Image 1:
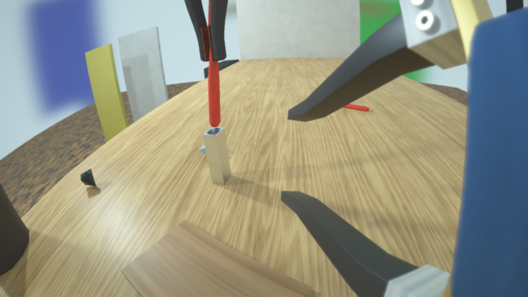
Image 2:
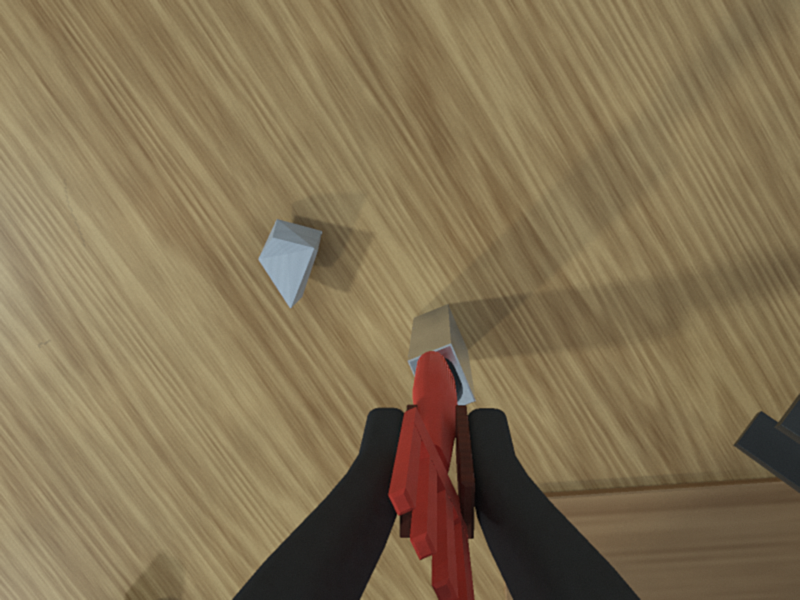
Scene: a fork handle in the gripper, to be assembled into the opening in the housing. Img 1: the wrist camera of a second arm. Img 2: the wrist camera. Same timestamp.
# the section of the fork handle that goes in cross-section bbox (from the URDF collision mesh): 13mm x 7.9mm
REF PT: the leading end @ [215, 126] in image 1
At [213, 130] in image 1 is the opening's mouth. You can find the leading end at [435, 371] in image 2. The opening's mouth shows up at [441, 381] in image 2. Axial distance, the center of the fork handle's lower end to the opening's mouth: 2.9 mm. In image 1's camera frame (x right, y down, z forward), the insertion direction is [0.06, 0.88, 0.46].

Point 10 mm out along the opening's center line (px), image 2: [442, 393]

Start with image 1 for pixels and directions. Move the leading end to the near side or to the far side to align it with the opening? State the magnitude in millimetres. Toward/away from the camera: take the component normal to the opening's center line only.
Near side, 3.6 mm

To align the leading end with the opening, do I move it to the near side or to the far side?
Near side
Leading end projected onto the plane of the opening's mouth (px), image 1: [215, 129]
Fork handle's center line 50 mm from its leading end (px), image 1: [213, 70]
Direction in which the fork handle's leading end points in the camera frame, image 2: [0.05, -0.06, 1.00]

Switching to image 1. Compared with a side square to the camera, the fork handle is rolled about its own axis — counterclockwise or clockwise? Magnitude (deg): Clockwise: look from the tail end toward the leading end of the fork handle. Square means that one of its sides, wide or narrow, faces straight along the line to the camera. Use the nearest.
Hard to tell from this view: somewhere between 53 degrees clockwise and 21 degrees clockwise. A closer look or another angle would help.
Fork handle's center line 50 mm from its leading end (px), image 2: [435, 414]
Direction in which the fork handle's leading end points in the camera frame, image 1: [-0.02, 0.93, 0.37]

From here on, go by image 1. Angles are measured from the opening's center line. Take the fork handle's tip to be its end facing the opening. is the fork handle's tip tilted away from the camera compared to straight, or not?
no

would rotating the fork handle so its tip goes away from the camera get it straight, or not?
yes

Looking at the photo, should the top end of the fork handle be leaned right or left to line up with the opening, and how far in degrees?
Left, 6°

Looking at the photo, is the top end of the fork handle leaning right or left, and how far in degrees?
Right, 6°

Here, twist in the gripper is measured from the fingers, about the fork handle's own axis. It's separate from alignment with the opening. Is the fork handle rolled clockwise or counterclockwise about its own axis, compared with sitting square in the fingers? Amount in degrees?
Counterclockwise, 25 degrees
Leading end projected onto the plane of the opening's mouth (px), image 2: [435, 368]

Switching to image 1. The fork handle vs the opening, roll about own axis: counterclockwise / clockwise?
Counterclockwise
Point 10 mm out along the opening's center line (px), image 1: [212, 120]
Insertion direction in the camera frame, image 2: [0.04, -0.19, 0.98]

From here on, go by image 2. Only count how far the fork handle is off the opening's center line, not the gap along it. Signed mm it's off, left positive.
1.6 mm

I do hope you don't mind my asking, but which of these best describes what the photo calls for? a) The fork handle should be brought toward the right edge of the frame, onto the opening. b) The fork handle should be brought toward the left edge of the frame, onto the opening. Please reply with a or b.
a

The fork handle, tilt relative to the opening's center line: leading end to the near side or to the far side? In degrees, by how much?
Far side, 7 degrees

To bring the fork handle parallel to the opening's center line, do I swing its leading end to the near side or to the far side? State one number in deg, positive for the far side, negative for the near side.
-7
